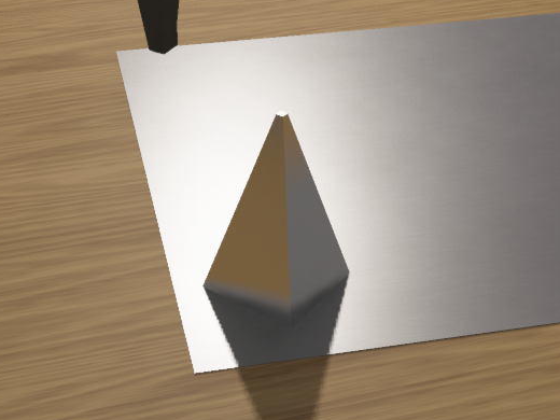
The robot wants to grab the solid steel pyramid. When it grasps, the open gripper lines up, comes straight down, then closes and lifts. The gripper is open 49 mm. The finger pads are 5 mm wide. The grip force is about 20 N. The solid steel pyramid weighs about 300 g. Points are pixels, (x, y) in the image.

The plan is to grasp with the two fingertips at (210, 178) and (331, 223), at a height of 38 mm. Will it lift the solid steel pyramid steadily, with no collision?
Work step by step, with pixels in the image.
Way in: clear.
The fingers overlap it by 23 mm from their tips.
Width at the pads: 18 mm
Once gripped, the pads press on it about 15° from head-on.
Weight: about 300 g
Center of mass: (277, 238), 6 mm horizontally from the middle of where it's gripped
The pads can hold that.
Answer: Yes
